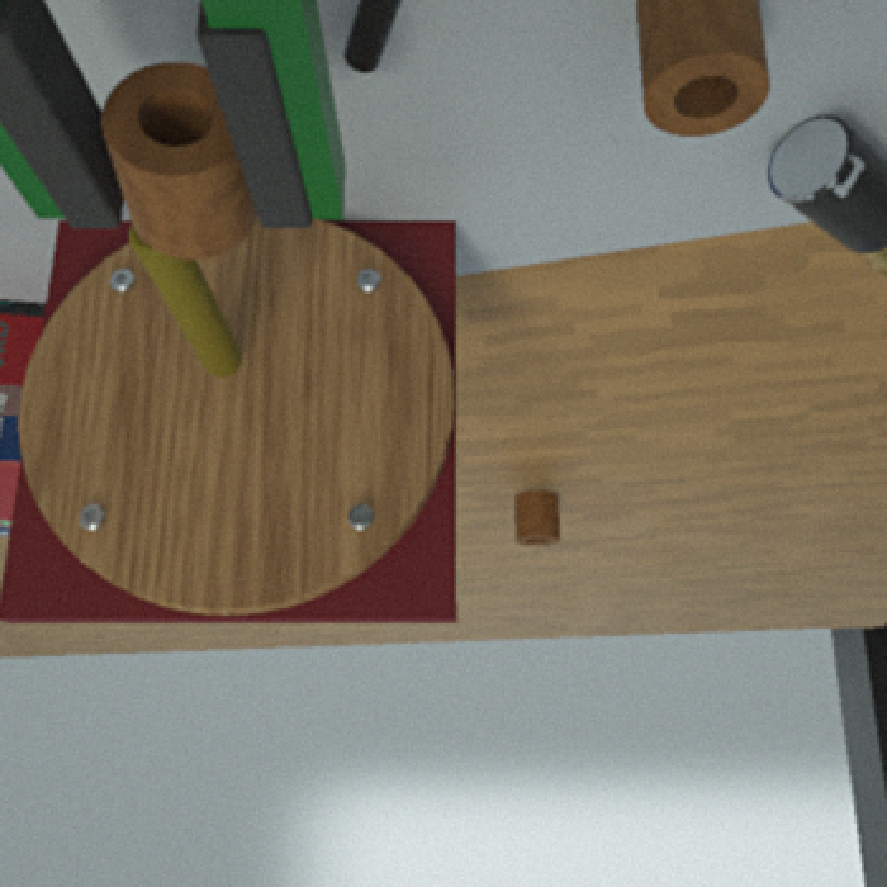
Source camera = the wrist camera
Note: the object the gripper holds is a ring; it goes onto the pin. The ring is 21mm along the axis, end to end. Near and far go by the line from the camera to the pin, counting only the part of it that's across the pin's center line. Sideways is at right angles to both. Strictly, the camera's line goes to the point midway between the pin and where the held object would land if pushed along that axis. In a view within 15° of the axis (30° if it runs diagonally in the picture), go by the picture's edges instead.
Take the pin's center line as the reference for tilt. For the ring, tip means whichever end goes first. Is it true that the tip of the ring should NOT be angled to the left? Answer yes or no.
yes
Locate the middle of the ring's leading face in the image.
(194, 207)
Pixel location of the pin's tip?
(153, 230)
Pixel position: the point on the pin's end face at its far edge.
(145, 214)
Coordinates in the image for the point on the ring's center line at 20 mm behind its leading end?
(177, 123)
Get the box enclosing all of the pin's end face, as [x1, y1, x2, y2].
[132, 212, 174, 249]
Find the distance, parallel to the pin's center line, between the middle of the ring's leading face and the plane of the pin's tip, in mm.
6 mm
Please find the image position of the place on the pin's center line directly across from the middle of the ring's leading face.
(141, 208)
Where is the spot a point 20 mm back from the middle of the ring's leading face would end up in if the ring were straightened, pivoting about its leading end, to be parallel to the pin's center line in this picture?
(159, 128)
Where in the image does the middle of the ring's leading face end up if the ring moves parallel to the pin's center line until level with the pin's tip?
(204, 229)
